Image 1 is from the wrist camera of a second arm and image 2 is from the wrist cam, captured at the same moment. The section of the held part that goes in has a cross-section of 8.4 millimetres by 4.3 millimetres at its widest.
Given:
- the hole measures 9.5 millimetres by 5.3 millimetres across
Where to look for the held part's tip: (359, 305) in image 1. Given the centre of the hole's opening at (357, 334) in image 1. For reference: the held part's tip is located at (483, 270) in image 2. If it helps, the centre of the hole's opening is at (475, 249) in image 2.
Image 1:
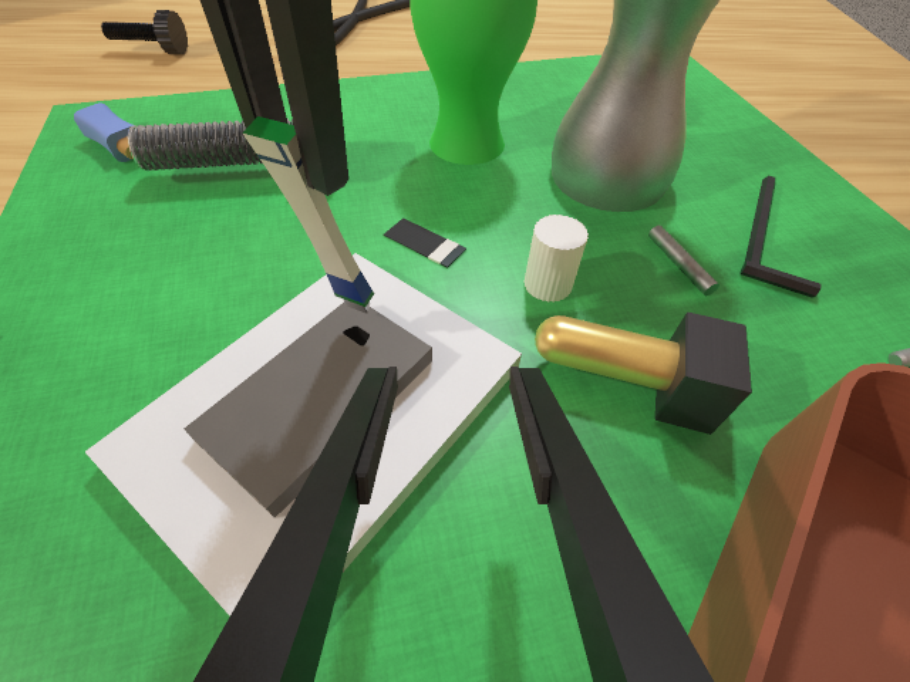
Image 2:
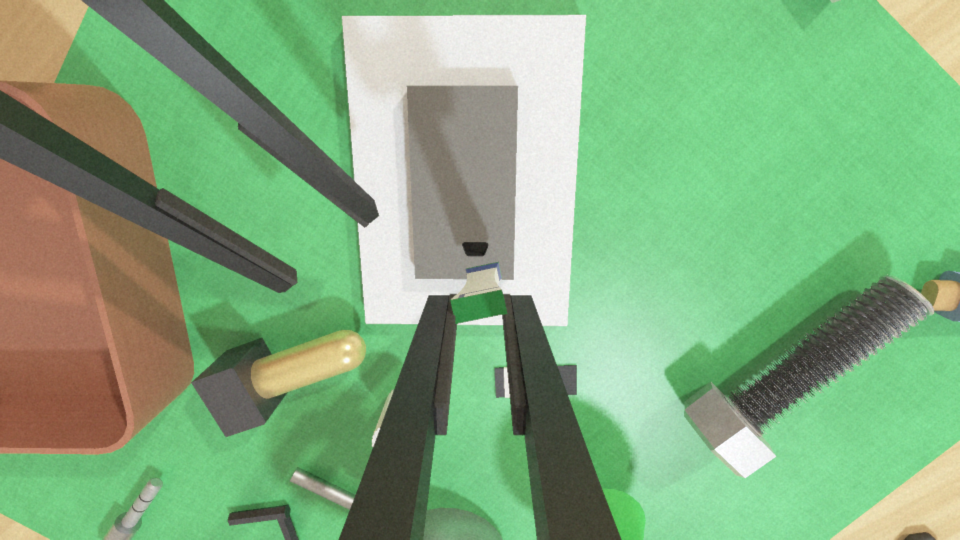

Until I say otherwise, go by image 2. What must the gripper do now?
Swing the held part's rear end 11.5° farther from the camera, pivoting on its tip. Turn it 12.3° clockwise, as seen from its rear end. Shift the held part 3.8 mm left and 5.3 mm closer to the camera. Then slide it straight in.
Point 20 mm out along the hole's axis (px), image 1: (348, 292)
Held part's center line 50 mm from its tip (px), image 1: (300, 187)
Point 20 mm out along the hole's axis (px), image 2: (472, 266)
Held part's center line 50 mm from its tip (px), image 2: (480, 294)
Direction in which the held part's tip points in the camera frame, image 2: [0.02, -0.12, 0.99]
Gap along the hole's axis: 7.4 mm
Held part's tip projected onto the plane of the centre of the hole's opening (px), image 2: (484, 264)
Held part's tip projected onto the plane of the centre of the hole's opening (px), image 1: (362, 319)

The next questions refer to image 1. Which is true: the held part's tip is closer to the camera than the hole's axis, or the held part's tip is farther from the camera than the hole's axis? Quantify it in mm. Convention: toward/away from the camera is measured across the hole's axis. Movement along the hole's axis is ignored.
Farther, 6.0 mm

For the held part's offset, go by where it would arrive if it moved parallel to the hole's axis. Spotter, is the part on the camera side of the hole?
No
